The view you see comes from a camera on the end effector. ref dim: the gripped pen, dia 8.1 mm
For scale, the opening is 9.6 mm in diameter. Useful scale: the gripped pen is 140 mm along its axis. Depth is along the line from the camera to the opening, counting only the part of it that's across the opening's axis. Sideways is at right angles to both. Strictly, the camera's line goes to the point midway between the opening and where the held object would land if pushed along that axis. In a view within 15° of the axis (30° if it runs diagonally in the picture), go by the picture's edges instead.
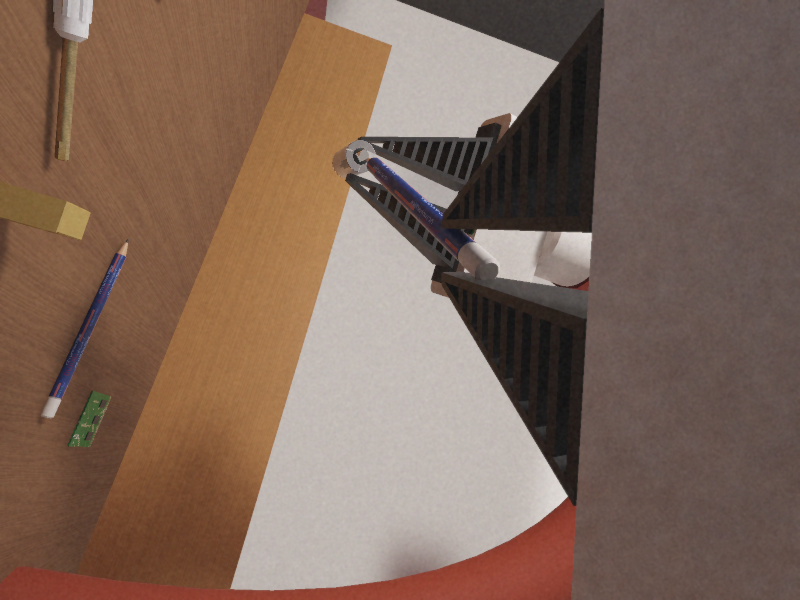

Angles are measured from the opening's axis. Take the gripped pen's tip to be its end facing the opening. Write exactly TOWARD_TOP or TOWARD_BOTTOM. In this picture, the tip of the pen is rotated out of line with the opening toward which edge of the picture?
TOWARD_TOP
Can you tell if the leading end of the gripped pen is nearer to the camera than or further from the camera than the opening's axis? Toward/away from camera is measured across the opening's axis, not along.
nearer
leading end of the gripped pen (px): (367, 158)
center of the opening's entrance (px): (361, 156)
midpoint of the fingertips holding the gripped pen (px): (451, 250)
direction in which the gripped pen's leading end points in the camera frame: [-0.31, -0.47, 0.83]
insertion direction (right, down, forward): [-0.34, -0.14, 0.93]
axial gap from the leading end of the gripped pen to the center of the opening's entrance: 22 mm
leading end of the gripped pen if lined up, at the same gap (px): (372, 150)
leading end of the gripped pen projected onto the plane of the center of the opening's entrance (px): (356, 163)
